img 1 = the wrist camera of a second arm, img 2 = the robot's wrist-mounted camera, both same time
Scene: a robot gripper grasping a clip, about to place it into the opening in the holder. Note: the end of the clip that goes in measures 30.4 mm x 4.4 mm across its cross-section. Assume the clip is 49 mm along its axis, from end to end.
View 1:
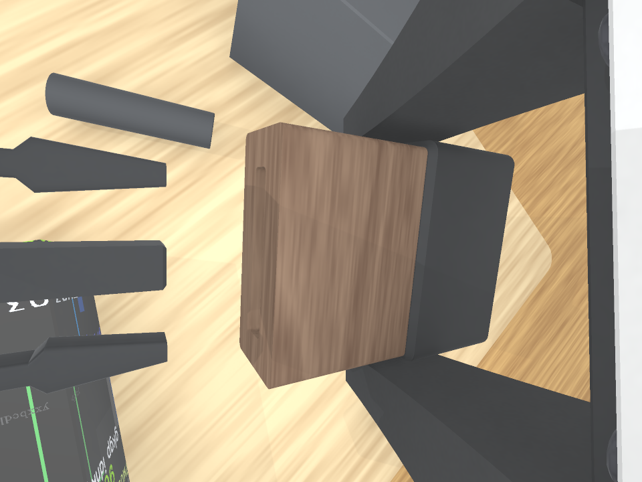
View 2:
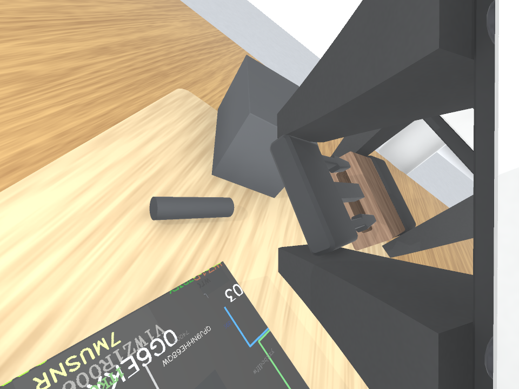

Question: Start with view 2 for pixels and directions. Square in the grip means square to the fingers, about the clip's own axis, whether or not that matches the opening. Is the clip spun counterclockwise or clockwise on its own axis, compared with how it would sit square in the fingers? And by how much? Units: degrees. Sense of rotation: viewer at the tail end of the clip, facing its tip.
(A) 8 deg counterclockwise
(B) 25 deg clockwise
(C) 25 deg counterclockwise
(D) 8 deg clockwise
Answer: C

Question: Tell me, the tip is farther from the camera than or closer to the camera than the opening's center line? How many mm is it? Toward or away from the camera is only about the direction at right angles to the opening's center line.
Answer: closer, 7 mm

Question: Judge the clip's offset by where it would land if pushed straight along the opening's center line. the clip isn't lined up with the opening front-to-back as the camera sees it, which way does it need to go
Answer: back, away from the camera

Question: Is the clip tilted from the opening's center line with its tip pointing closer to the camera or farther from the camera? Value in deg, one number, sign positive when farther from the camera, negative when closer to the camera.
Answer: 0

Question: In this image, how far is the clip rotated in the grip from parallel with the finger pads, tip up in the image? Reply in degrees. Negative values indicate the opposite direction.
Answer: 0
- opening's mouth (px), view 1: (257, 254)
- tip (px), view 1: (165, 264)
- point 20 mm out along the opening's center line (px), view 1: (131, 258)
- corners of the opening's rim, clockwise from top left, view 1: (255, 167), (266, 166), (258, 340), (249, 329)
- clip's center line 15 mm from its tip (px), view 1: (24, 270)
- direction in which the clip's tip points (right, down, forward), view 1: [0.86, -0.02, 0.50]
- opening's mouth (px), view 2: (353, 200)
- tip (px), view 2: (357, 192)
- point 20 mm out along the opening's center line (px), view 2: (337, 202)
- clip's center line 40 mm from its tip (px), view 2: (313, 193)
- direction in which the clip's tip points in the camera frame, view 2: [0.60, -0.02, 0.80]
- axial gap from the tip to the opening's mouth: 16 mm
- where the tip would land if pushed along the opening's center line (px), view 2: (368, 192)
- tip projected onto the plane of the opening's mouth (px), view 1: (273, 259)
